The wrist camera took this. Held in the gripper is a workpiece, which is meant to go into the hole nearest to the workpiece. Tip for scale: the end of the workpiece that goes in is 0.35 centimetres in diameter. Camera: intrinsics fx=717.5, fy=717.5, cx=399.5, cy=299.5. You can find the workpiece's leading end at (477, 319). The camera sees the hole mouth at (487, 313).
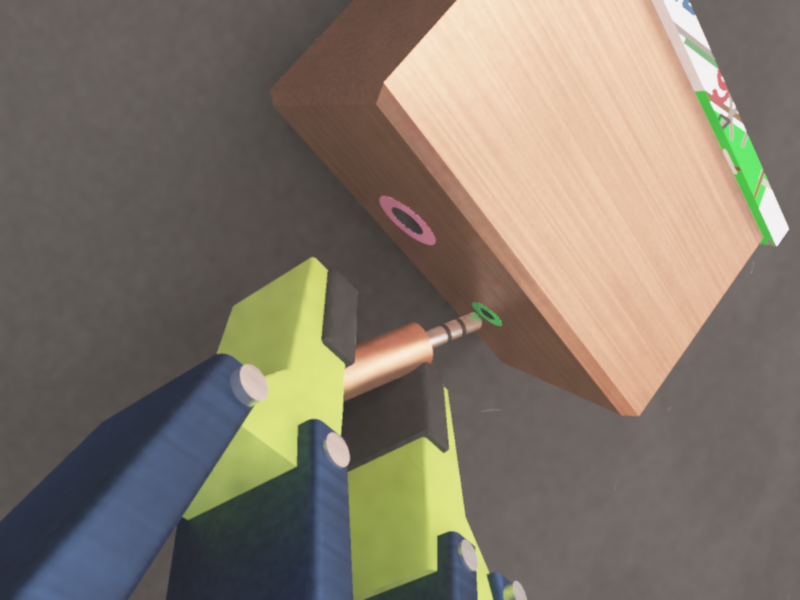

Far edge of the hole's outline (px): (485, 315)
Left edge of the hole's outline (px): (479, 308)
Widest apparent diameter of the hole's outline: 19 px
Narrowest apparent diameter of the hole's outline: 5 px
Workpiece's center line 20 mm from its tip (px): (392, 354)
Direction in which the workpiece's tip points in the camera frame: [0.83, -0.31, 0.46]
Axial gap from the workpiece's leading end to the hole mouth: 1.9 mm
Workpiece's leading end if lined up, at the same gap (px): (481, 321)
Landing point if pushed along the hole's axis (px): (483, 312)
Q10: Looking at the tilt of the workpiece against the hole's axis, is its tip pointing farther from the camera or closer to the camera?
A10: Farther
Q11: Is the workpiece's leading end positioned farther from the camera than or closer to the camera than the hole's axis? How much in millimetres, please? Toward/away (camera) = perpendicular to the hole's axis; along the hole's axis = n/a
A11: 0.9 mm farther
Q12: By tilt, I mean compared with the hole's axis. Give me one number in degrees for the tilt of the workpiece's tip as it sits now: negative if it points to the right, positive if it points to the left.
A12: -25°
